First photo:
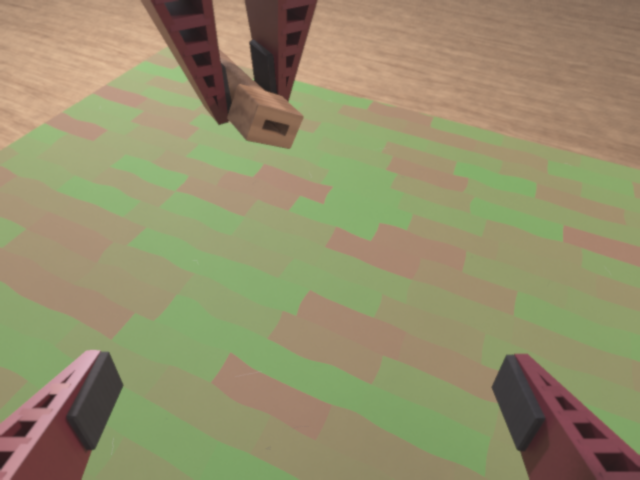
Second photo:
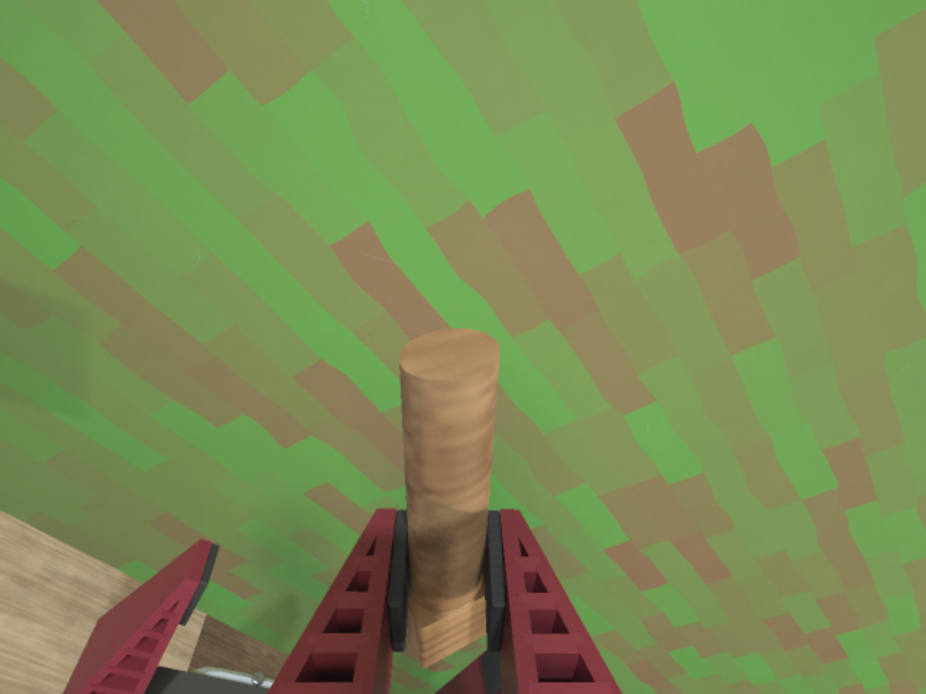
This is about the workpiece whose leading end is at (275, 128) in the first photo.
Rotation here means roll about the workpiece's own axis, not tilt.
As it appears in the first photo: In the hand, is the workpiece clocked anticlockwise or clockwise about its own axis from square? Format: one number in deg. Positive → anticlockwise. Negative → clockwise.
-29

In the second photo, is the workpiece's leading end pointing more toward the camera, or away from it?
away

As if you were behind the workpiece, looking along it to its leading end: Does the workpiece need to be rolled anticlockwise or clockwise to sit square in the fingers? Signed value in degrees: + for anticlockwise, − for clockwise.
-29
